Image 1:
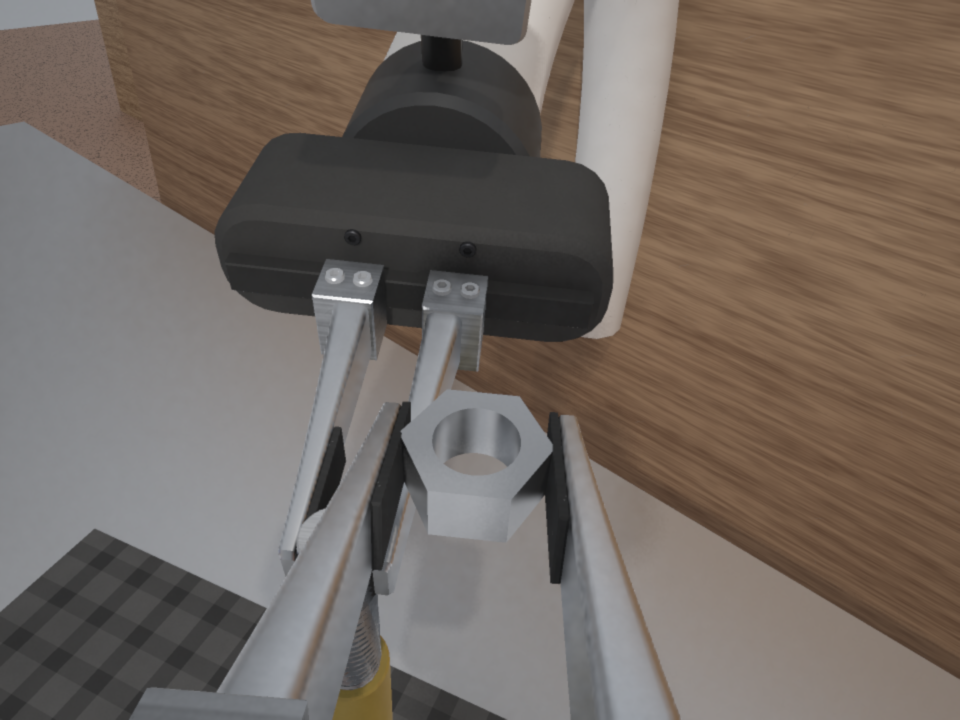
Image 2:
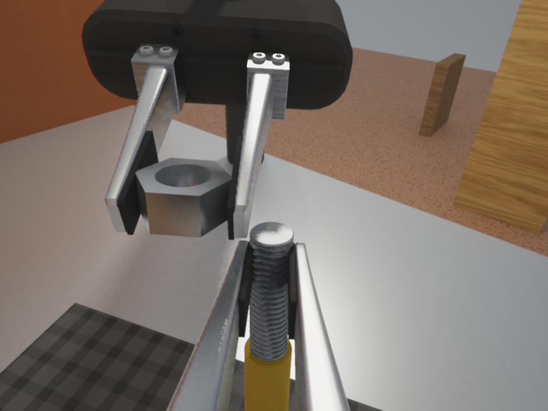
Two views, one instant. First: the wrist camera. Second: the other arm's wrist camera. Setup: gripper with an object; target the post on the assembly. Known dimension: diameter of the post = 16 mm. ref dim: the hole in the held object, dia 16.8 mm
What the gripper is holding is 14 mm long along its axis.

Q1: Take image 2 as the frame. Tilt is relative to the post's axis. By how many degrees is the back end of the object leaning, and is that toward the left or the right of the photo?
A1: 2°, toward the right.
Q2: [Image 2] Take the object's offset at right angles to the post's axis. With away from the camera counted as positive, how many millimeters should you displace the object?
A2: 4.7 mm
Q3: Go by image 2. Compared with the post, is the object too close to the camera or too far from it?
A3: Too close
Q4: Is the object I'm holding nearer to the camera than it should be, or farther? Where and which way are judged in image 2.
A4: It's nearer than it should be.
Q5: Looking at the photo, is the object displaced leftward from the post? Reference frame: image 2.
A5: Yes
